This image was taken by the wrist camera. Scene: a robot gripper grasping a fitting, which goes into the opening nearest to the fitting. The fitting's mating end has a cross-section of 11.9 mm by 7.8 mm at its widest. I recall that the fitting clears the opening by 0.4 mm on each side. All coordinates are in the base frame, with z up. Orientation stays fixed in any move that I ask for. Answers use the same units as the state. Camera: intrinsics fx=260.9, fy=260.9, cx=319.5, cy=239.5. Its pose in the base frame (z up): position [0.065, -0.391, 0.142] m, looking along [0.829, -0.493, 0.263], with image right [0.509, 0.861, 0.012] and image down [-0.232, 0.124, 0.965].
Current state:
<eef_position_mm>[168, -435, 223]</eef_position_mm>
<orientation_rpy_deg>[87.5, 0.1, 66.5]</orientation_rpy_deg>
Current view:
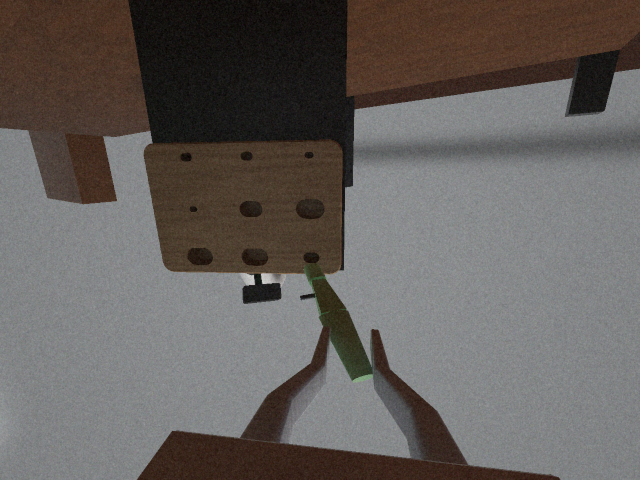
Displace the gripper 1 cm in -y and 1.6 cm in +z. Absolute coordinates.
[168, -445, 239]

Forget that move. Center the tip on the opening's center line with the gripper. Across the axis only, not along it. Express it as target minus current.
[-1, -2, 0]
